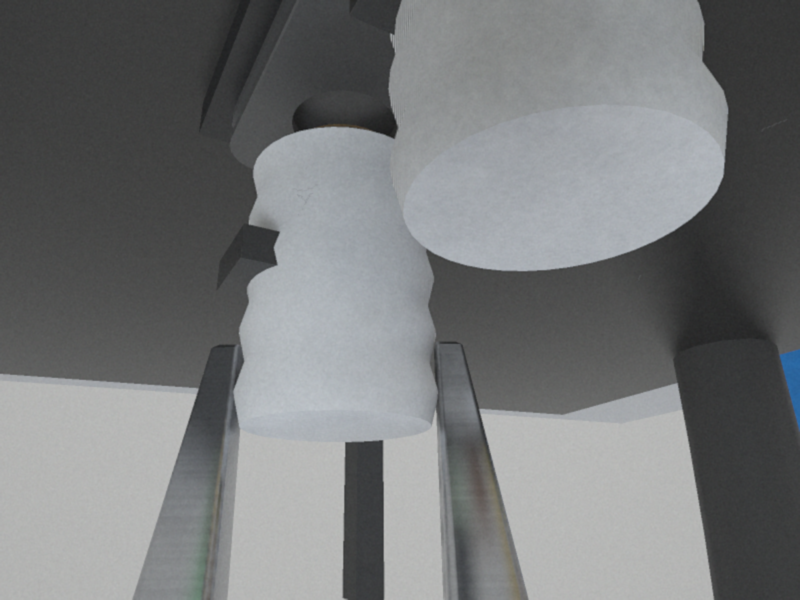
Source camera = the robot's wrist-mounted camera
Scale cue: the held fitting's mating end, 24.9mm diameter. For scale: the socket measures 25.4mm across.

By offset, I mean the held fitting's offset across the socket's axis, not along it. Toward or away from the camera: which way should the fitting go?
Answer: Away from the camera
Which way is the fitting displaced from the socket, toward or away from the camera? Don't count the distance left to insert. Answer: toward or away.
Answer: toward
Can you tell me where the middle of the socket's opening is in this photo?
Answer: (344, 127)
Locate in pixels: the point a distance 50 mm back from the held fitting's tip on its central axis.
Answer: (338, 364)
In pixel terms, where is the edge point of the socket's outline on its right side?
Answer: (396, 129)
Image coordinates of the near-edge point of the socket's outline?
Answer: (345, 90)
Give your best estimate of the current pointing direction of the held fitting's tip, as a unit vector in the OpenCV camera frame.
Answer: [-0.02, -0.93, 0.37]
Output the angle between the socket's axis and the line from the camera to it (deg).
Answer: 52°
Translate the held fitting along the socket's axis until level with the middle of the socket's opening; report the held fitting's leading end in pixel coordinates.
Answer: (344, 121)
